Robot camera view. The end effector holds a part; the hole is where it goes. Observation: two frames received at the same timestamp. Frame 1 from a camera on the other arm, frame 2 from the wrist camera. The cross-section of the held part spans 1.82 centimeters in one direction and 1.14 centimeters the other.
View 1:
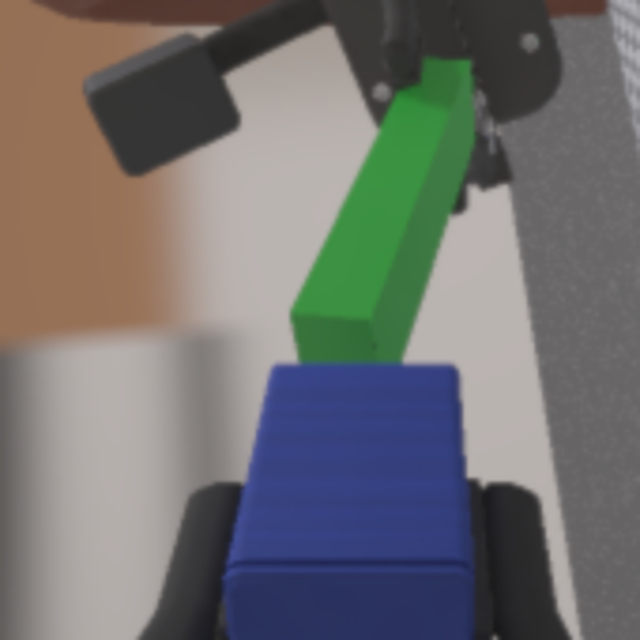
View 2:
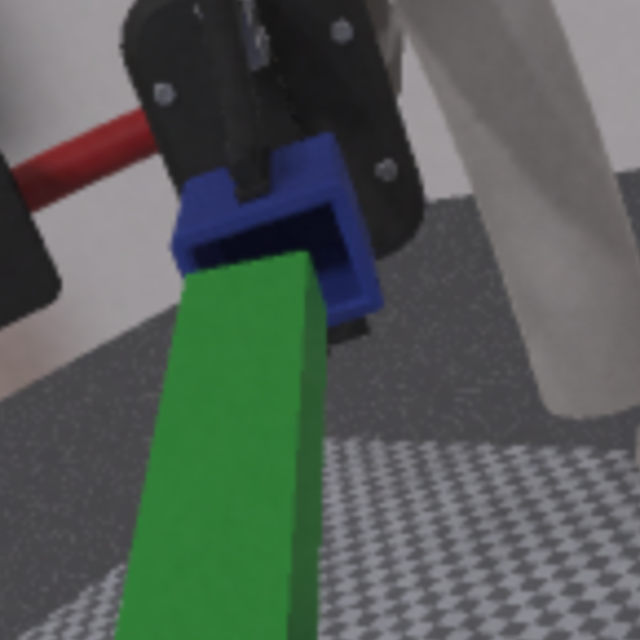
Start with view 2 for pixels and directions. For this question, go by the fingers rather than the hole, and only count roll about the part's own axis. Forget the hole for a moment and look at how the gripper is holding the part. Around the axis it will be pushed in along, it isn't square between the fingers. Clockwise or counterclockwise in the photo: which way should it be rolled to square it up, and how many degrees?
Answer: clockwise, 16 degrees
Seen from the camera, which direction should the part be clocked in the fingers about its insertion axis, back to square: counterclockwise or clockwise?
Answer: clockwise
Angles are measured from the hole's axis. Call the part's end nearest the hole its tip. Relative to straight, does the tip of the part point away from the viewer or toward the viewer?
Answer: toward
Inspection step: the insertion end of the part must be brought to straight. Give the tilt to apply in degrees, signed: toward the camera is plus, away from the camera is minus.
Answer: -14°
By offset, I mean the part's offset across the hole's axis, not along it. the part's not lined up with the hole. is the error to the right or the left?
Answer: to the left
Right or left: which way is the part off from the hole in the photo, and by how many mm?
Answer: Left, 3.1 mm
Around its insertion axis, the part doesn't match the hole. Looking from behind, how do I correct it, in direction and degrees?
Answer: Counter-clockwise by 4°
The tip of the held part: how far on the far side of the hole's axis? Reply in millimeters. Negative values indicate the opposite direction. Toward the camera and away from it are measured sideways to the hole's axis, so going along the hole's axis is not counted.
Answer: -3.9
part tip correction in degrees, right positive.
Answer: -3
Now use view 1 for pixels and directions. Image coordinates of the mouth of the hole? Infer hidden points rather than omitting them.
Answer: [367, 460]
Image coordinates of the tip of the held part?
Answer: [337, 367]
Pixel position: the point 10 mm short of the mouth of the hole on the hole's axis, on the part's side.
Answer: [370, 409]
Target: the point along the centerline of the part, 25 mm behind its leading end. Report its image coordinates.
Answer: [380, 259]
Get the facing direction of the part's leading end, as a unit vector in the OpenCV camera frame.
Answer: [-0.21, 0.54, -0.82]
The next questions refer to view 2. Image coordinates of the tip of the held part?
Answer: [257, 293]
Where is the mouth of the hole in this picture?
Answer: [278, 275]
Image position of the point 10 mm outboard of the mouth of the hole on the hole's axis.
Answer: [278, 299]
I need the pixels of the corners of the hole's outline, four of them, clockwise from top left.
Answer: [190, 252], [331, 204], [364, 298], [227, 343]
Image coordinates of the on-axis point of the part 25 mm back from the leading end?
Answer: [244, 410]
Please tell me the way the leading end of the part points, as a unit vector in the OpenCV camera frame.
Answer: [0.03, -0.60, 0.80]
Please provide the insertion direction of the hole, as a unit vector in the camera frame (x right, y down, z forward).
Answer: [-0.02, -0.38, 0.92]
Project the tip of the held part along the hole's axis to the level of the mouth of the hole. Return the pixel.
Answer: [258, 252]
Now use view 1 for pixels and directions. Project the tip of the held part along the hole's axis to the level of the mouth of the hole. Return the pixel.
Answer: [327, 450]
